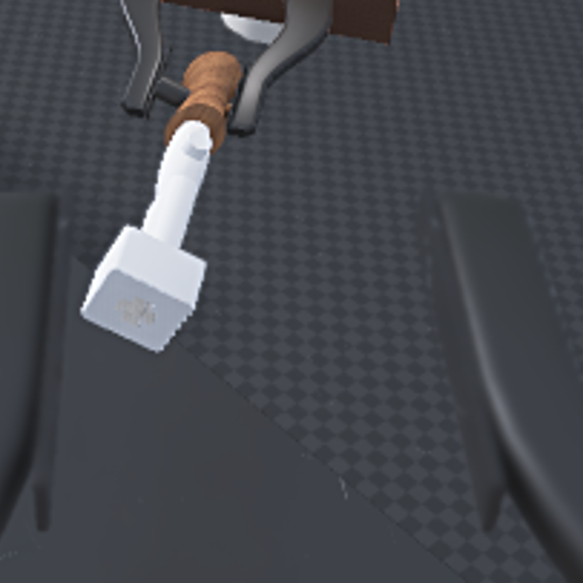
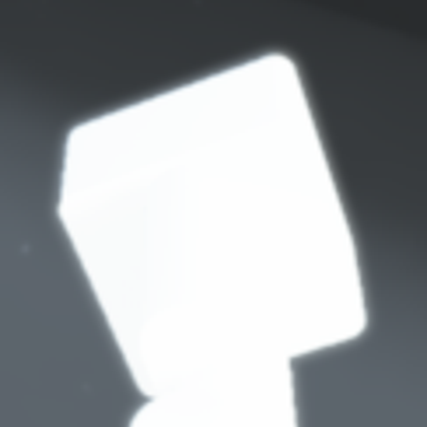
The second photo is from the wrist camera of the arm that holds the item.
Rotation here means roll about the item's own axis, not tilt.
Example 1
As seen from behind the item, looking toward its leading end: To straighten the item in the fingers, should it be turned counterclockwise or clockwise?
Clockwise
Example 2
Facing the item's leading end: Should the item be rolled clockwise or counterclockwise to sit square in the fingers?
Counterclockwise
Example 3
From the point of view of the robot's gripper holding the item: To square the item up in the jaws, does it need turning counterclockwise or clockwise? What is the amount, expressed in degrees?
21° clockwise
